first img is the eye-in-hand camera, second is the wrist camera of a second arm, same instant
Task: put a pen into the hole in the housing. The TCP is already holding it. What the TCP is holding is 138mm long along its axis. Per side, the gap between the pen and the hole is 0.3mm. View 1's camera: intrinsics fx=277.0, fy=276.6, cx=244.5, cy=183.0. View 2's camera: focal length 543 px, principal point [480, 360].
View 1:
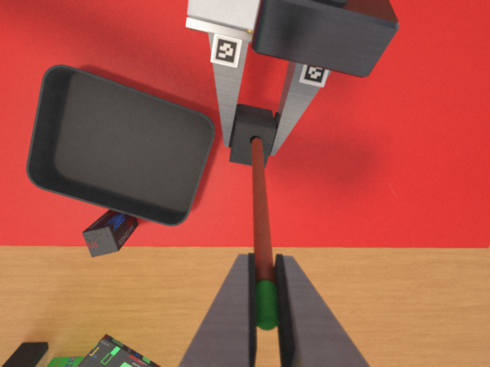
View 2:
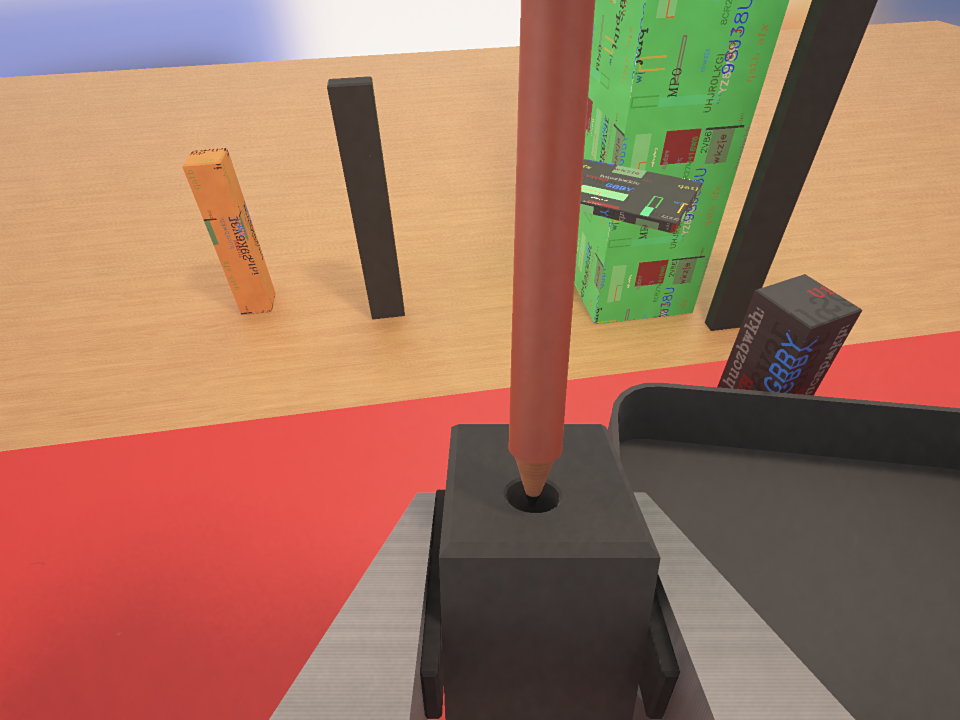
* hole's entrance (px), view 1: [255, 141]
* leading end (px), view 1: [256, 137]
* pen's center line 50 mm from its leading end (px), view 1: [258, 173]
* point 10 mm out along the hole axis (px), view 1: [255, 146]
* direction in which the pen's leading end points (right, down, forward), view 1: [0.01, -0.54, 0.84]
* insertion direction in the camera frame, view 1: [0.01, -0.54, 0.84]
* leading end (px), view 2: [532, 505]
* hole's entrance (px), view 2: [532, 493]
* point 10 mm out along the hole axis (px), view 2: [535, 434]
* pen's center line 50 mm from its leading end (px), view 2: [552, 114]
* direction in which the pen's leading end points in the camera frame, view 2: [0.00, 0.92, 0.40]
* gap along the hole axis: 0.2 mm
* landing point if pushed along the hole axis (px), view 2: [532, 506]
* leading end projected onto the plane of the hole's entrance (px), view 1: [256, 137]

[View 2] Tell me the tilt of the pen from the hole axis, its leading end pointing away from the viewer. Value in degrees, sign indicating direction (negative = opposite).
0

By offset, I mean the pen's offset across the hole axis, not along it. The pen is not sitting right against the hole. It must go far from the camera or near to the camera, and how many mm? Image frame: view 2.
Far from the camera, by 2.9 mm.

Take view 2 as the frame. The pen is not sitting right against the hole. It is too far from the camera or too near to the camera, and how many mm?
Too near to the camera, by 2.9 mm.

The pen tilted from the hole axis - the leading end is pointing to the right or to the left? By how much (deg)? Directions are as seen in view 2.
0°
